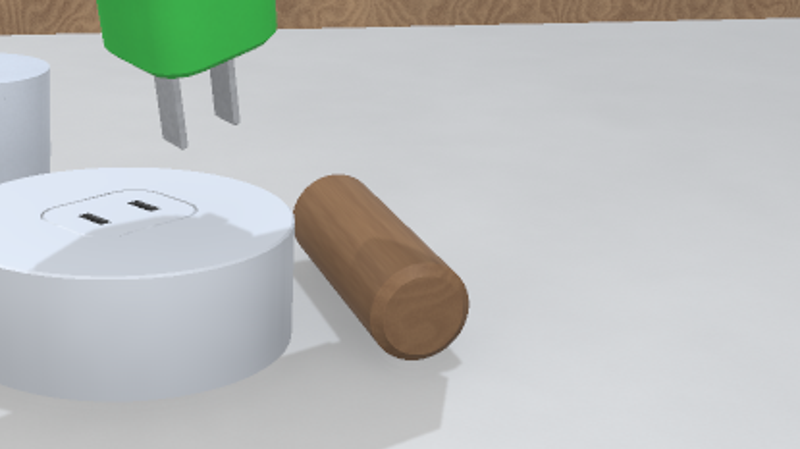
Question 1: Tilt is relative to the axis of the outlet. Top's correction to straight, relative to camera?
13° away from the camera.
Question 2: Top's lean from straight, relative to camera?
13° toward the camera.
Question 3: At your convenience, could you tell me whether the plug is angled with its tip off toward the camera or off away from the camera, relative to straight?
Away
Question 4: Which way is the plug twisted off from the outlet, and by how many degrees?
Clockwise, 6°
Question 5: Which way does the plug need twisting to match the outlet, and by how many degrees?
Counterclockwise, 6°
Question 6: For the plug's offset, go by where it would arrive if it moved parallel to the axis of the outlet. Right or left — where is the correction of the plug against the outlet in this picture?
Left
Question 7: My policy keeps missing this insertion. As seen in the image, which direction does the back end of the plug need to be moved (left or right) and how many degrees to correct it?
Right, 7 degrees
